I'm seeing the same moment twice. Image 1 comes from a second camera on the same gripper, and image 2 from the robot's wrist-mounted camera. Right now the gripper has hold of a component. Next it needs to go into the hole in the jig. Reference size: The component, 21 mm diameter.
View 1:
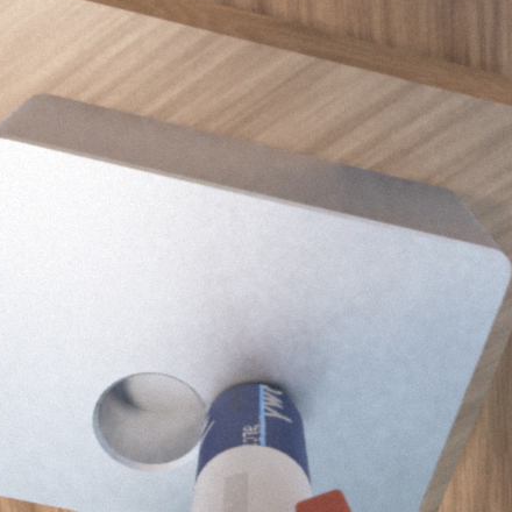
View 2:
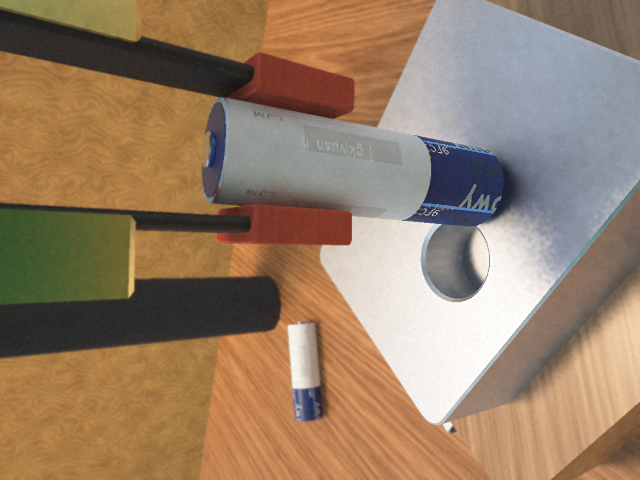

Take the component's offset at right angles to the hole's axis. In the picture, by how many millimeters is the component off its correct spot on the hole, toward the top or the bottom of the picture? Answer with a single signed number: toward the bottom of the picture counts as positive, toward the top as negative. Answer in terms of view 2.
-20 mm
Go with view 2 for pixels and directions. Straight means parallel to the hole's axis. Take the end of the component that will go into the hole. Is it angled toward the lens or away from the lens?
Toward the lens
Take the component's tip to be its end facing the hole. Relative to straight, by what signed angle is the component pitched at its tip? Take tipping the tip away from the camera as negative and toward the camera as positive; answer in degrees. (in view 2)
+7.8°
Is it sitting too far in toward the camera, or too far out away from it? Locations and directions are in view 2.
Too far in toward the camera
